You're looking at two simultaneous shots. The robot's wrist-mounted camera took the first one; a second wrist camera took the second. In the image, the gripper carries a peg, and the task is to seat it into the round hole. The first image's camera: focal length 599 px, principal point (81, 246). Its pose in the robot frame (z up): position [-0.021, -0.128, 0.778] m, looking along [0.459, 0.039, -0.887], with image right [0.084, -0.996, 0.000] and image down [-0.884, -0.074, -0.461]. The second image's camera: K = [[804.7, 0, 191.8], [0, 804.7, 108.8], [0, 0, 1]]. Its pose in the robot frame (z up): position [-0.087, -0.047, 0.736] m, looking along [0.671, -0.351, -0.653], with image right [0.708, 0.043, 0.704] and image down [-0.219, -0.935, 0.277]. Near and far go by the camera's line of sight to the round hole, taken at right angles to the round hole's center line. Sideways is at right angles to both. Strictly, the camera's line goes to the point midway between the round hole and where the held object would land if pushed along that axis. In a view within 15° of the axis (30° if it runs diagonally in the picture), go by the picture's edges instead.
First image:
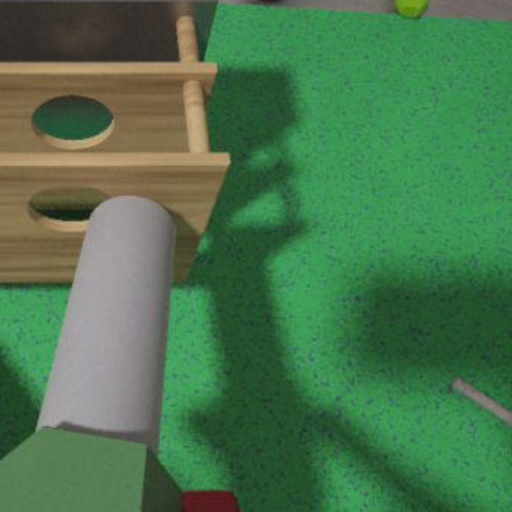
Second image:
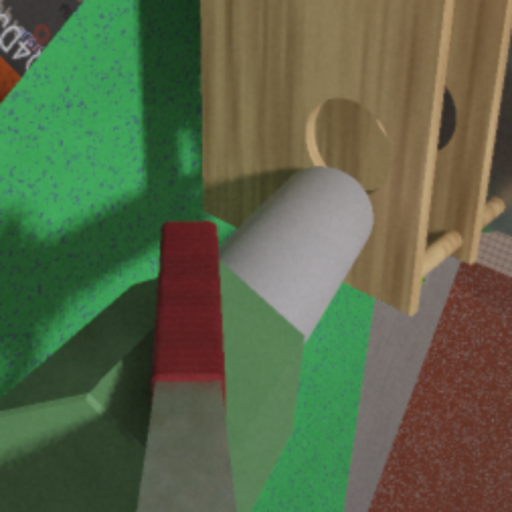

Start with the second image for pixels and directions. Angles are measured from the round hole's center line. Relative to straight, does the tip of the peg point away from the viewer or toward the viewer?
away
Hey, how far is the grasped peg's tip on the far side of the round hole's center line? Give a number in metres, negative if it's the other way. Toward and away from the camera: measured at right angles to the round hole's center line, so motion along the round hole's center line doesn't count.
+0.0116
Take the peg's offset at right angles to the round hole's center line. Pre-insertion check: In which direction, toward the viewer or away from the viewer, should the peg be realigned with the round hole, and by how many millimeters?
Toward the viewer, 11.6 mm
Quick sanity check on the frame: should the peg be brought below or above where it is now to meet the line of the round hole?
Above
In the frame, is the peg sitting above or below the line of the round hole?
Below
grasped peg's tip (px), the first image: (131, 231)
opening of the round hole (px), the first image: (71, 209)
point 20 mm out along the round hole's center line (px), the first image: (71, 279)
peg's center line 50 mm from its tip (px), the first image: (104, 392)
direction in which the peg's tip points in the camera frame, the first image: [0.17, -0.66, 0.74]
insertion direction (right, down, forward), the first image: [0.00, -0.89, 0.46]
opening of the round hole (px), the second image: (347, 147)
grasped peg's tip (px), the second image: (324, 213)
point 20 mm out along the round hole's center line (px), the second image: (292, 177)
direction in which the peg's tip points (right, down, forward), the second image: [0.41, -0.22, 0.89]
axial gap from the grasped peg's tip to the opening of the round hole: 0.0058 m
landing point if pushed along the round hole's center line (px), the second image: (339, 203)
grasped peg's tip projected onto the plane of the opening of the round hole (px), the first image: (130, 211)
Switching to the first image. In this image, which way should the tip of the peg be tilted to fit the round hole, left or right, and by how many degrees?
Left, 9 degrees
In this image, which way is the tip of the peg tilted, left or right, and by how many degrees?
Right, 9 degrees
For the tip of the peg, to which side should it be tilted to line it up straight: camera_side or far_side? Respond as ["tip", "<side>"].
["tip", "camera_side"]
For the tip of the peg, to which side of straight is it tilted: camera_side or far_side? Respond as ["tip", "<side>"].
["tip", "far_side"]
